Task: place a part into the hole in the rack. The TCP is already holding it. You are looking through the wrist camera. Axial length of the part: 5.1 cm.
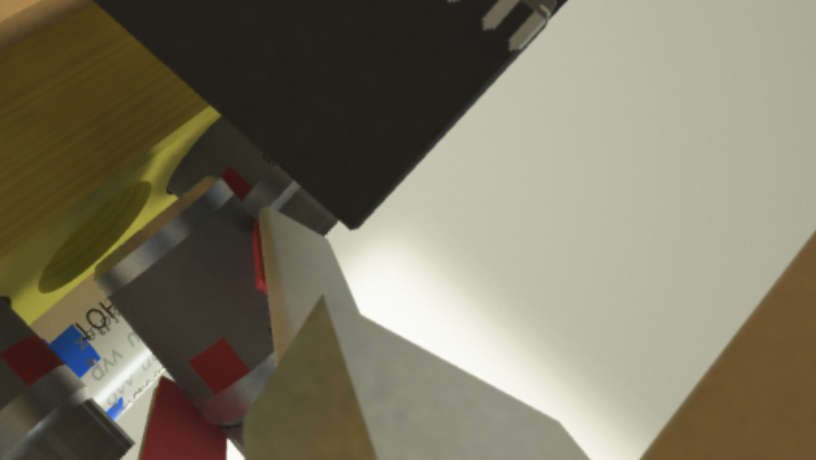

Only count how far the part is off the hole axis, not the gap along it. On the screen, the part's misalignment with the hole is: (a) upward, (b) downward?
(a) upward
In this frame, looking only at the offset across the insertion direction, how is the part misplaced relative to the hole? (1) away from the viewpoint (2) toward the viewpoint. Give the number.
2
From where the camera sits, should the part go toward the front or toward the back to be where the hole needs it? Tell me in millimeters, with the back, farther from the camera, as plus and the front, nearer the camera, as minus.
+19.7 mm
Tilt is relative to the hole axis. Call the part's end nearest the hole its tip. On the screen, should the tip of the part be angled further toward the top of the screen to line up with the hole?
No
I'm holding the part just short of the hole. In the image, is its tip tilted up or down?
Up
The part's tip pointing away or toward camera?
toward
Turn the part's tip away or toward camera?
away
